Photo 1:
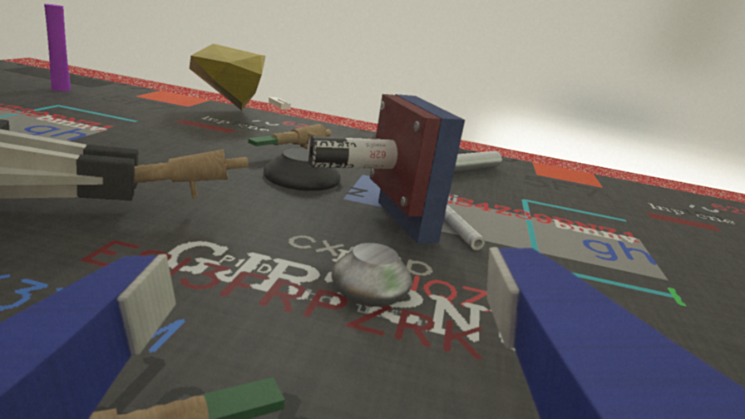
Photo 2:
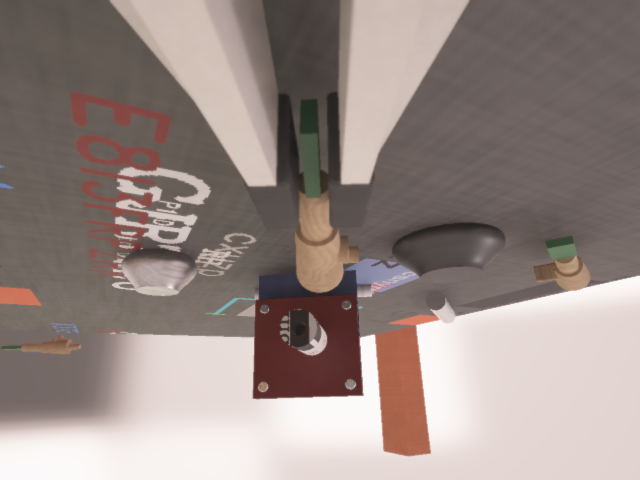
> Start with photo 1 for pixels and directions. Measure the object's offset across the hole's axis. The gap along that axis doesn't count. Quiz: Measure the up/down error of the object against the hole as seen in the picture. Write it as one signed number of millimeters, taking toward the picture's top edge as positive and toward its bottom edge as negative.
-6 mm
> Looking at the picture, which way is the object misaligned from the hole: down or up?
Down
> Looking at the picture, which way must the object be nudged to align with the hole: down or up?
Up
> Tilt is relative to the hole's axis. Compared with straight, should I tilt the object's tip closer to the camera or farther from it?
Farther from the camera.
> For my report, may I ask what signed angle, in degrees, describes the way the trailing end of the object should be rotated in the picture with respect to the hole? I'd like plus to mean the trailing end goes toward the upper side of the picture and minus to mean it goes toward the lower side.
+8°
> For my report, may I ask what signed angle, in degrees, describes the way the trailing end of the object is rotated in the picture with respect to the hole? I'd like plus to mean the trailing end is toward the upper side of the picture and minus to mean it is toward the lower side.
-8°
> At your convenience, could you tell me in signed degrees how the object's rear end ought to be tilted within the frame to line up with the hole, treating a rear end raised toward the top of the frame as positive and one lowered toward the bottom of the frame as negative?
+8°
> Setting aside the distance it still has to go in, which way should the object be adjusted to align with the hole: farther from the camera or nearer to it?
Nearer
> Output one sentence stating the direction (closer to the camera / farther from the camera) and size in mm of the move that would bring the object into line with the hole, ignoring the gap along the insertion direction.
Move it 15 mm closer to the camera.
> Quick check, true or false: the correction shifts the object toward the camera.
True
